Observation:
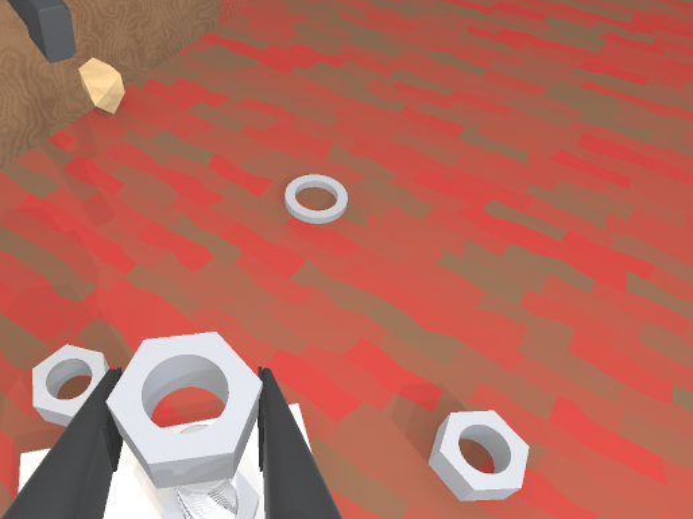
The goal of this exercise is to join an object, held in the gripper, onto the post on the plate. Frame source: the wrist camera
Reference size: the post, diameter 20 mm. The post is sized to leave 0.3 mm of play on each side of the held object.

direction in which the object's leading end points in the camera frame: [-0.01, 0.63, 0.78]
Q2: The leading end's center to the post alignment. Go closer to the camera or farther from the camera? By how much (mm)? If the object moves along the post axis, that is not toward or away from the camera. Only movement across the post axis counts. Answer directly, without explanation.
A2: 3.9 mm closer
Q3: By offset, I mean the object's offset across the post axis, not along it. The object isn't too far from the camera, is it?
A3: Yes, it is.
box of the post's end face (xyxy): [168, 425, 232, 489]
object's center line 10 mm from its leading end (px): (187, 405)
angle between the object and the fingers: 75 degrees
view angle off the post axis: 19 degrees
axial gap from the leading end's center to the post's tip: 16.3 mm
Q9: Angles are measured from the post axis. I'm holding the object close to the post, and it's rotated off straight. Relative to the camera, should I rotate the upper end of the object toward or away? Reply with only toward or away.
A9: toward
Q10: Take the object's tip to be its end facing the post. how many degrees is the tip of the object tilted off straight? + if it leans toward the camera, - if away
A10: +2°
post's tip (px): (200, 456)
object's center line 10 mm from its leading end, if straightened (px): (186, 406)
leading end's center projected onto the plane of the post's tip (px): (194, 443)
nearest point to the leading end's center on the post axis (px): (196, 435)
